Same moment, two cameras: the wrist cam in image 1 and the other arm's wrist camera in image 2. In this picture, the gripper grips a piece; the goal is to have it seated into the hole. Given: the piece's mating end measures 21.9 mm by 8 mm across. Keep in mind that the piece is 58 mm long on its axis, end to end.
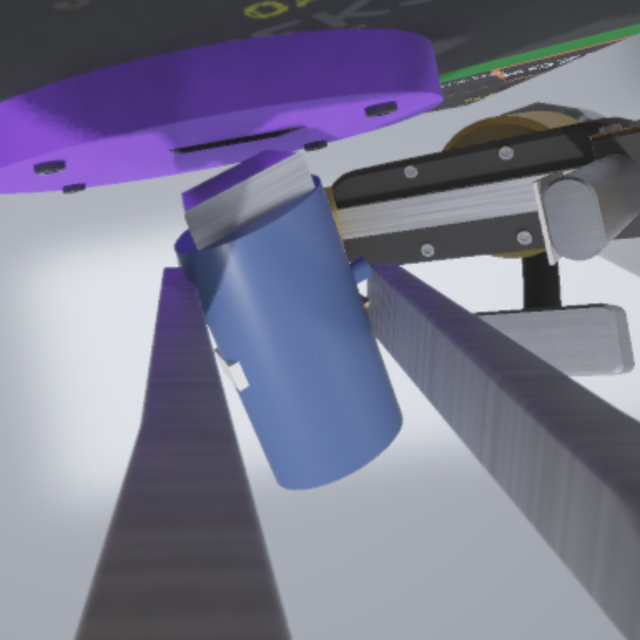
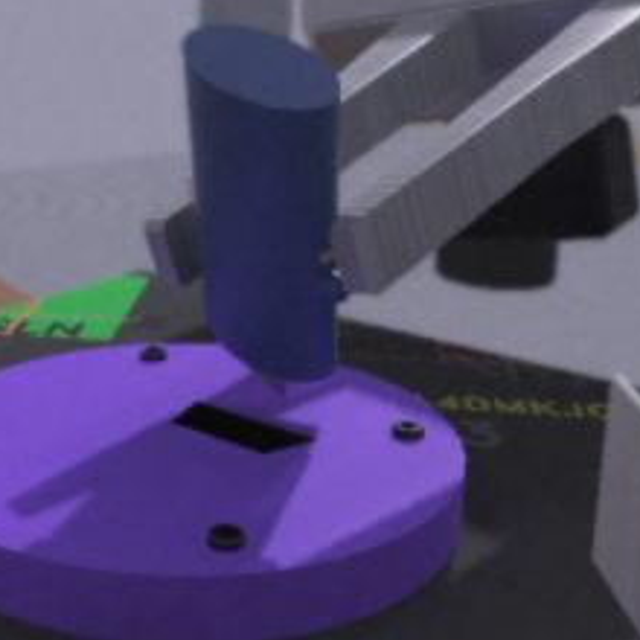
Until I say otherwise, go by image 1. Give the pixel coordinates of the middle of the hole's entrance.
[234, 141]

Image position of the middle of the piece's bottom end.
[232, 176]

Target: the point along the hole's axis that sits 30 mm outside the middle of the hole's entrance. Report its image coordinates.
[265, 308]

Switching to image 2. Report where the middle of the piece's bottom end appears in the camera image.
[269, 361]

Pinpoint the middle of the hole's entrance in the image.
[235, 428]

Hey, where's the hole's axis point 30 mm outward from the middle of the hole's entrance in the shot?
[239, 244]

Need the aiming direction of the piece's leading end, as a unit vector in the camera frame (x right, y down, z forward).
[0.08, 0.77, 0.63]

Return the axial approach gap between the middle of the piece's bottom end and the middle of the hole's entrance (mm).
6.9

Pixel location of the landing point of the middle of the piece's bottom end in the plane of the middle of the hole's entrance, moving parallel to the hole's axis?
[268, 400]

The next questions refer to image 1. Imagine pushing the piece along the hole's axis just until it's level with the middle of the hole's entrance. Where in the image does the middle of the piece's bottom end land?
[225, 134]

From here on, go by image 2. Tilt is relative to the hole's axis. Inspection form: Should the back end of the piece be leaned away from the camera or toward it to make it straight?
The back end should be leaned 27° away from the camera.

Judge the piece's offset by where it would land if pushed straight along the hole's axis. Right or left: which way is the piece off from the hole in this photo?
It's off to the right.

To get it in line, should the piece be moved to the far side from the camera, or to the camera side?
To the camera side, 12.4 mm.

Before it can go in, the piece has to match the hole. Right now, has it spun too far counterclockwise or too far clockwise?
clockwise

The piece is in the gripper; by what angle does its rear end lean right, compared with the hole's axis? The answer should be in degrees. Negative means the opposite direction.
-3

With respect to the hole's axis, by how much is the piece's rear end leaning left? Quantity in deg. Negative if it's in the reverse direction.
3

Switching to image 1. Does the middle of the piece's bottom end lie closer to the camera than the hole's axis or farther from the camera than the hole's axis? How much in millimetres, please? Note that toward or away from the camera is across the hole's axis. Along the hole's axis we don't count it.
13.3 mm closer

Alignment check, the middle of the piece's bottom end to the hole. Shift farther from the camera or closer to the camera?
Farther
